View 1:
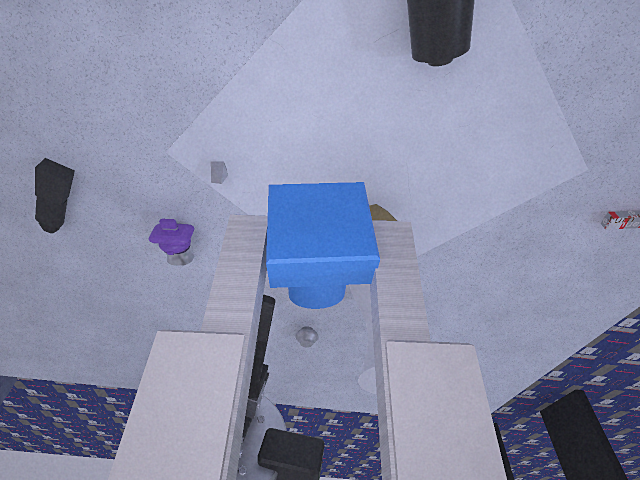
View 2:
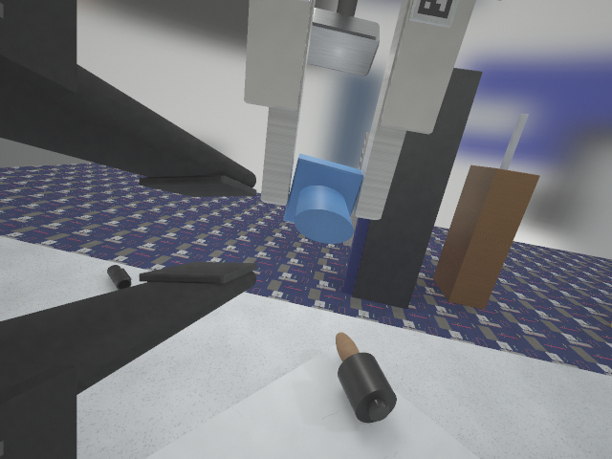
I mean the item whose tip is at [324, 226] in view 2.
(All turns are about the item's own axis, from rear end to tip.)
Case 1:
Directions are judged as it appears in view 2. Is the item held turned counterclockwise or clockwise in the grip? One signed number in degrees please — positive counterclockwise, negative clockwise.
-5.7
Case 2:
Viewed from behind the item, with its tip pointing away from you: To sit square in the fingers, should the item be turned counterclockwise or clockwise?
clockwise
